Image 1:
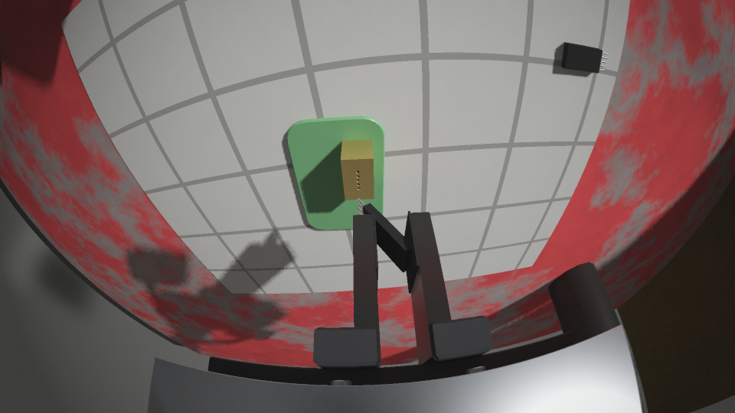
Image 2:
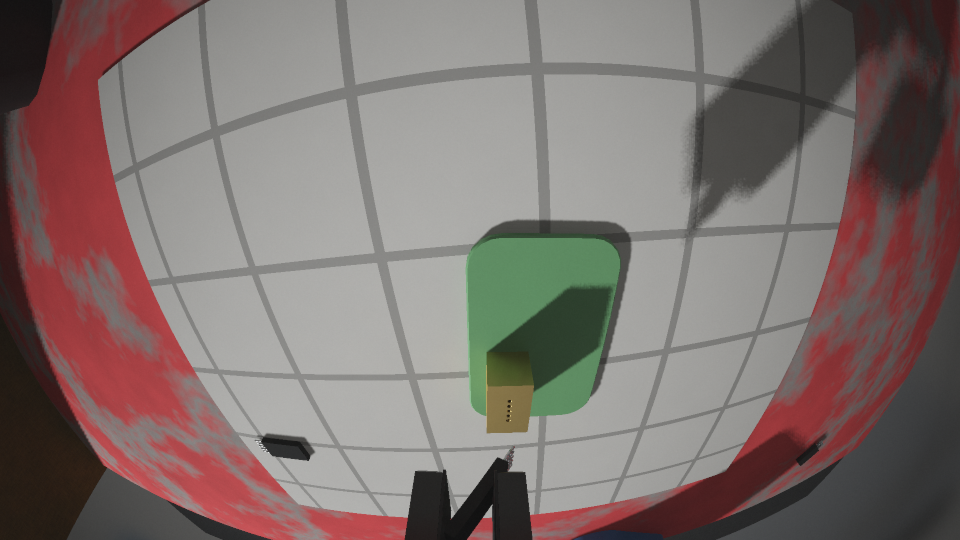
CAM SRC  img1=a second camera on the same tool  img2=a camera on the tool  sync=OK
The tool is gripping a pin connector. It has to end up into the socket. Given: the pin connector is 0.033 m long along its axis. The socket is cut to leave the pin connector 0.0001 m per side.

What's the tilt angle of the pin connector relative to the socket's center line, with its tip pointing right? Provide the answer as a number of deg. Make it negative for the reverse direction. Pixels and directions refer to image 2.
32

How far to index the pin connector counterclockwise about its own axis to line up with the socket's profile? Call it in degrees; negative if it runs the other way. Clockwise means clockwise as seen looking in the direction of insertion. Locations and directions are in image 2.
0

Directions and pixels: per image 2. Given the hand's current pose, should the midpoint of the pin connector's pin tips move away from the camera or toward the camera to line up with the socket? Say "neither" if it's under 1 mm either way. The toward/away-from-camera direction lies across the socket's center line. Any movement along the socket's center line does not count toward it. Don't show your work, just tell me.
neither

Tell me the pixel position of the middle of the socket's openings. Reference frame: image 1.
[358, 180]

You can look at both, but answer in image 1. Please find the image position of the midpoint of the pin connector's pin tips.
[358, 207]

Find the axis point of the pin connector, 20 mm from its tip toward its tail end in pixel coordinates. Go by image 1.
[386, 237]

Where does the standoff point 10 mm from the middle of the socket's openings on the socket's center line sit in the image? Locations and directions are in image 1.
[358, 195]

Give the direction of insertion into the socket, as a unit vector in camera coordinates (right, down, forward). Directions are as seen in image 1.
[-0.03, -0.71, 0.70]

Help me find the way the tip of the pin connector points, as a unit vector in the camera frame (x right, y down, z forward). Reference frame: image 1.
[-0.55, -0.56, 0.61]

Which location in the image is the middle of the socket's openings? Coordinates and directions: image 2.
[508, 411]

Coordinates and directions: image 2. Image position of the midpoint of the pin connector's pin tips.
[512, 455]

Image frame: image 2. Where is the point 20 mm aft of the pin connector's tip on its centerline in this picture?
[476, 506]

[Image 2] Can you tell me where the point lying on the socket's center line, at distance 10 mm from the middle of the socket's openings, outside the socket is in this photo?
[510, 434]

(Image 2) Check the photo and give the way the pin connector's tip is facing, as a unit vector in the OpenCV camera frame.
[0.53, -0.41, 0.75]

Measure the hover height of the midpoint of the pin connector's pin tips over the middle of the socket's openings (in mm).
18.0

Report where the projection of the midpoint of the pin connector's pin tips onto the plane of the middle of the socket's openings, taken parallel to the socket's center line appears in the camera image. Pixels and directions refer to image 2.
[508, 411]

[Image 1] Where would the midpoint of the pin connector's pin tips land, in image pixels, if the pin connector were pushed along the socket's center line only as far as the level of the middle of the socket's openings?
[358, 180]

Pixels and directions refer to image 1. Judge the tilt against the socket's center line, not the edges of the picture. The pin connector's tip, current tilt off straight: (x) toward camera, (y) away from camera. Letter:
y
